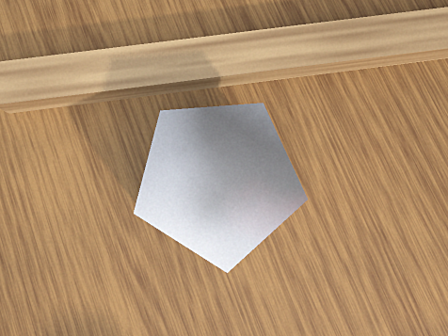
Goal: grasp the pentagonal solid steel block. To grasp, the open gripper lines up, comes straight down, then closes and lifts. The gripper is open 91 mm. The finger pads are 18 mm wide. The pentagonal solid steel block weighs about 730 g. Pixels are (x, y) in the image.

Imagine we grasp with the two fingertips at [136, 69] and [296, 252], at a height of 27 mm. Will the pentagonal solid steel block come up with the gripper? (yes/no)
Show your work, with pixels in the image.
Way in: clear.
The fingers overlap it by 14 mm from their tips.
Width at the pads: 55 mm
Once gripped, the pads press on it head-on.
Weight: about 730 g
Center of mass: [214, 182], 5 mm horizontally from the middle of where it's gripped
The pads can hold that.
Answer: yes
